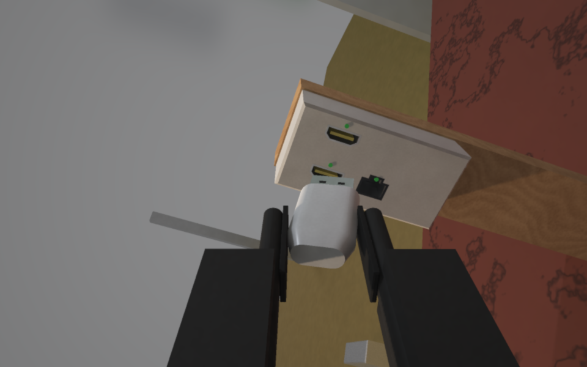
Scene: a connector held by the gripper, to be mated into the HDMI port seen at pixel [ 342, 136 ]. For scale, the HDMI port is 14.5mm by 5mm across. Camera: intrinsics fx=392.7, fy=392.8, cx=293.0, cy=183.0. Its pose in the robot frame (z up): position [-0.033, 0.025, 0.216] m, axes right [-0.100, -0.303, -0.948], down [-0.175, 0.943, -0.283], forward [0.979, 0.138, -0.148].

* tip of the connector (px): (333, 182)
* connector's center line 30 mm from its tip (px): (321, 236)
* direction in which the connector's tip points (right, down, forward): [0.19, -0.50, 0.84]
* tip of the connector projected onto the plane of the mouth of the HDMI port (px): (323, 134)
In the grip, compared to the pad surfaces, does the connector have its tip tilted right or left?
right
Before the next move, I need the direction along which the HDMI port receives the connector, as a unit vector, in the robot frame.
[0.95, -0.31, 0.00]
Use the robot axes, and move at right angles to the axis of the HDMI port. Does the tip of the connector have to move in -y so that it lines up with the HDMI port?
yes
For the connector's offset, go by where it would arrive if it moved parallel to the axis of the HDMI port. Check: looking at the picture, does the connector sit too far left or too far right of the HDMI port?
Too far left
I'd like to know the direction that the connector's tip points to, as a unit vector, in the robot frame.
[0.89, -0.42, -0.16]
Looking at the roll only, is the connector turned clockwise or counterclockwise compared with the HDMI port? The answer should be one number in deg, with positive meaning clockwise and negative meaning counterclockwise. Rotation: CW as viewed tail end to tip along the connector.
-19.0
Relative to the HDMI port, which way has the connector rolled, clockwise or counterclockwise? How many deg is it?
counterclockwise, 19.0°
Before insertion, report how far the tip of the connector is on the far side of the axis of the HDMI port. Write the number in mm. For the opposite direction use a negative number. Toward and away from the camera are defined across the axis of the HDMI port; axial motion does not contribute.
-3
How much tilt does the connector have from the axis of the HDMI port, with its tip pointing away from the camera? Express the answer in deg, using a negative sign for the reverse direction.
-0.4
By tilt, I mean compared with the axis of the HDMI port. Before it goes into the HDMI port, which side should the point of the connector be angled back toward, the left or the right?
It should be angled back toward the left.
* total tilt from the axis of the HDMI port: 11.8°
